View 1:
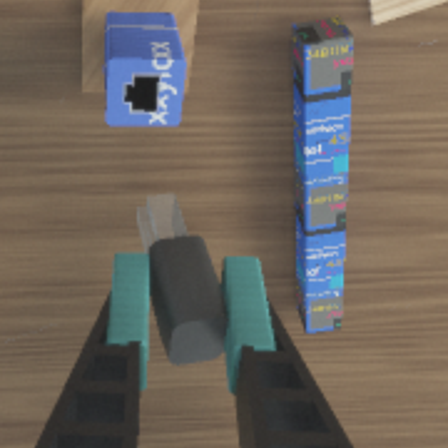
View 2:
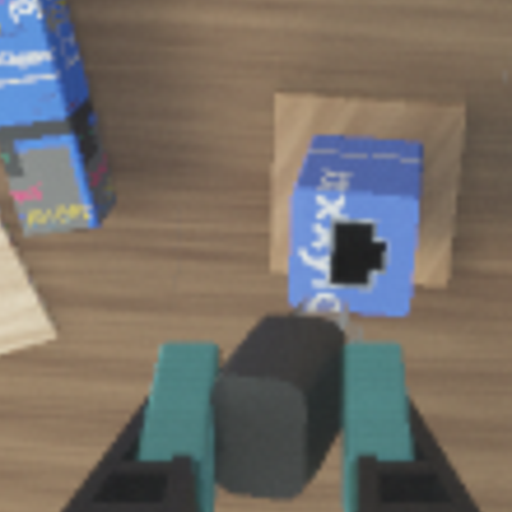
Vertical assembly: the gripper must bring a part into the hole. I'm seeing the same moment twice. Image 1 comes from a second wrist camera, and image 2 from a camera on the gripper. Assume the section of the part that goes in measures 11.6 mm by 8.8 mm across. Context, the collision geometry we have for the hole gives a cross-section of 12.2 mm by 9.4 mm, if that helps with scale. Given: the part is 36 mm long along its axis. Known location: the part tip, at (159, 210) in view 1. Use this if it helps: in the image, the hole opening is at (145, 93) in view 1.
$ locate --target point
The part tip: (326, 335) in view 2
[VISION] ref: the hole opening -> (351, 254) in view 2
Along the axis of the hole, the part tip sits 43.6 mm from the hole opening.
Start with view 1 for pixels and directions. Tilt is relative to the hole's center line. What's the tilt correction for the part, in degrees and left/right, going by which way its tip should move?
7° right
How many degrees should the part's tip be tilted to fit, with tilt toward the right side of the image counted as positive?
7°
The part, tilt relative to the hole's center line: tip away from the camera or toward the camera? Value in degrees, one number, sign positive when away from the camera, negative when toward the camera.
-7
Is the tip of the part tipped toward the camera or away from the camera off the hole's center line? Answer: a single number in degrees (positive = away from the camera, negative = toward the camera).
-7
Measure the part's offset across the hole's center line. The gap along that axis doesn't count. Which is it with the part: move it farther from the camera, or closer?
Move it closer to the camera, 6 mm.
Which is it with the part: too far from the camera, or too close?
Too far from the camera, 6 mm.
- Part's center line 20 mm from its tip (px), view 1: (179, 278)
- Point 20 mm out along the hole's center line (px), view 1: (150, 133)
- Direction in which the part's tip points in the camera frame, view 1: [-0.18, -0.64, 0.75]
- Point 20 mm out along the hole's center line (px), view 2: (342, 302)
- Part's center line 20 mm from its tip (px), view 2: (291, 388)
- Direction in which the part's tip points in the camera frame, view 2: [0.23, -0.41, 0.89]
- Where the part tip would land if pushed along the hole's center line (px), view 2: (350, 223)
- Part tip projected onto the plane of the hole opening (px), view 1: (145, 110)
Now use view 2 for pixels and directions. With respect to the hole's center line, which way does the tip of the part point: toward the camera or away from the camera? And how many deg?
Away, 4°
